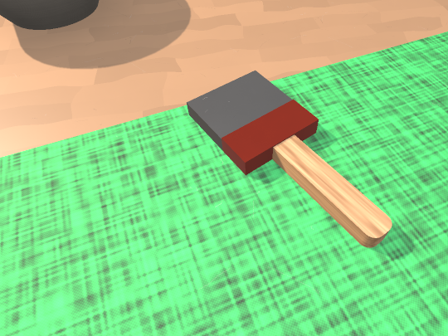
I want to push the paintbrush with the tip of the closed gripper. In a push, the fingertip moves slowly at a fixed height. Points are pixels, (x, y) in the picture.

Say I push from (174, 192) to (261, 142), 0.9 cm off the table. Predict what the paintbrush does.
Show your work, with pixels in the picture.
In the picture, it goes mostly right.
The center of mass is at (272, 137).
The push's line passes through the center of mass.
Pushing right, through the center of mass, slides it with almost no turn.
Answer: It slides along with almost no turn.
